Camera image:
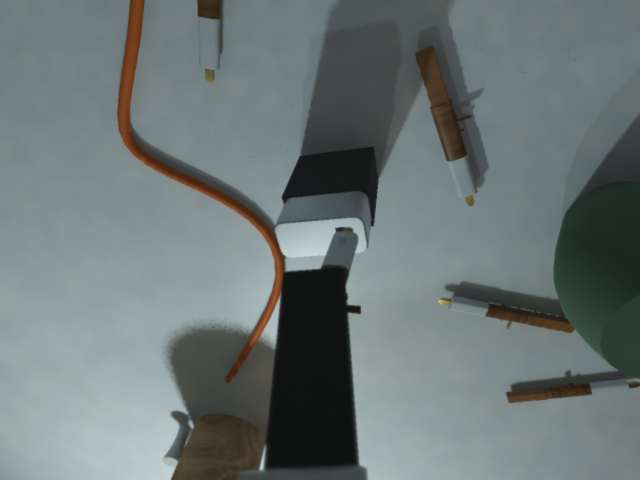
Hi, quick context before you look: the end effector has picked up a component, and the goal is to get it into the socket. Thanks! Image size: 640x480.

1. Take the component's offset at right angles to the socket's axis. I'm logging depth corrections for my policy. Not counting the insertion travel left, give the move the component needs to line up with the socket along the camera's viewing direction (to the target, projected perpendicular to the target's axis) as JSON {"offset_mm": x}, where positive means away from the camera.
{"offset_mm": 7.7}

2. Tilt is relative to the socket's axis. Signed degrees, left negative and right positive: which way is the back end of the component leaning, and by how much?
-4°

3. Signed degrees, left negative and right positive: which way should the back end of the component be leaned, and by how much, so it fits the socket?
+4°

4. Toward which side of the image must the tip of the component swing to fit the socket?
Left

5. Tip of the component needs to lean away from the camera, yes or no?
No

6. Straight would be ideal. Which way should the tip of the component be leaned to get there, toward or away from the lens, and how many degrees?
Toward the lens, 4°

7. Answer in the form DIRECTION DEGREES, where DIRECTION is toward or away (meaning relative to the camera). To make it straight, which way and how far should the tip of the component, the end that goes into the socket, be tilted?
toward 4

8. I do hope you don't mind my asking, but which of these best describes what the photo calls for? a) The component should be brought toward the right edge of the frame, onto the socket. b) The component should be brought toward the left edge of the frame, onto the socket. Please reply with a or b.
b

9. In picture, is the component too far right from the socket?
Yes
